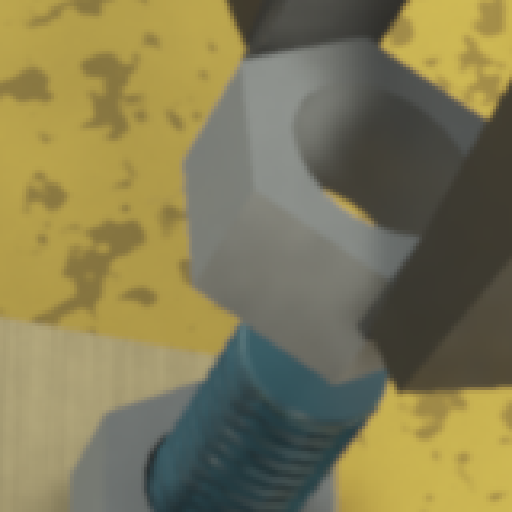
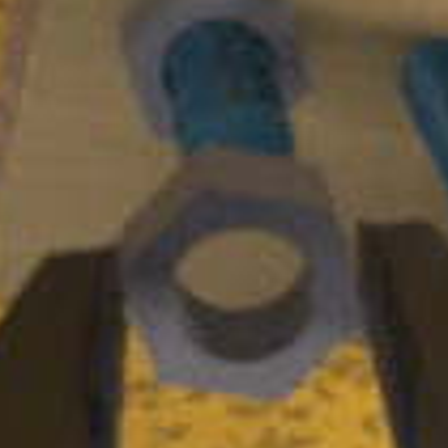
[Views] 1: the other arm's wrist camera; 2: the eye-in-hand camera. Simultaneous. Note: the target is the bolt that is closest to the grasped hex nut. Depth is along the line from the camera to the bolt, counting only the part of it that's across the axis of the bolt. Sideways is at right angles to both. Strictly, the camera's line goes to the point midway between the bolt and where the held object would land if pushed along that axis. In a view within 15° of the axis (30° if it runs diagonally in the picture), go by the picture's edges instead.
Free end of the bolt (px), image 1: (316, 353)
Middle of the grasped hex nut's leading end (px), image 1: (317, 256)
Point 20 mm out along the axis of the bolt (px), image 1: (429, 191)
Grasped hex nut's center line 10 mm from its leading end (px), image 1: (383, 159)
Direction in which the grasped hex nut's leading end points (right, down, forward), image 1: [-0.39, 0.58, 0.71]
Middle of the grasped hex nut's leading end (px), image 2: (239, 246)
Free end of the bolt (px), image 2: (239, 154)
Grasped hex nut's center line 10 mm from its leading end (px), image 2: (243, 296)
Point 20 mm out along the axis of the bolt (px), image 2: (264, 259)
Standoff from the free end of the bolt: 10.8 mm
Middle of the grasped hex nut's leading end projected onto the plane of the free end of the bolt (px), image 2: (227, 191)
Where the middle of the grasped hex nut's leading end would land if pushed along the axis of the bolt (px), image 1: (261, 341)
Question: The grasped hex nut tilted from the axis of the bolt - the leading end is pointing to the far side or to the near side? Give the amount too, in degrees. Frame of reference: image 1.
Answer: 7° to the near side
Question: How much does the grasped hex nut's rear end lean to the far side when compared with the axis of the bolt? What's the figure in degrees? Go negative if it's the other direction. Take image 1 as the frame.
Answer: 7
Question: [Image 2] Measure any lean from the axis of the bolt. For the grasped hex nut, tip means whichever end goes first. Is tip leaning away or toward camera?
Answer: away
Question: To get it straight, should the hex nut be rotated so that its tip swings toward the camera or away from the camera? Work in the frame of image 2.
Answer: Toward the camera
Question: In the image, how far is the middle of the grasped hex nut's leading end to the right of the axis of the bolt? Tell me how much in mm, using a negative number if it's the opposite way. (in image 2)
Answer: -1.9
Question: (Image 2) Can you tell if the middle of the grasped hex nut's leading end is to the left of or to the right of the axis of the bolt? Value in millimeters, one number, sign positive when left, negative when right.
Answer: 1.9
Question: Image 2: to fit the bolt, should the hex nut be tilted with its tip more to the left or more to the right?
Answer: left
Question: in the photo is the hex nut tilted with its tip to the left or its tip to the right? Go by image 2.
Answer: right
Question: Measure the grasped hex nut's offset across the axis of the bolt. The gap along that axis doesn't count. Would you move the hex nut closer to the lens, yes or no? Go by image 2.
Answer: Yes
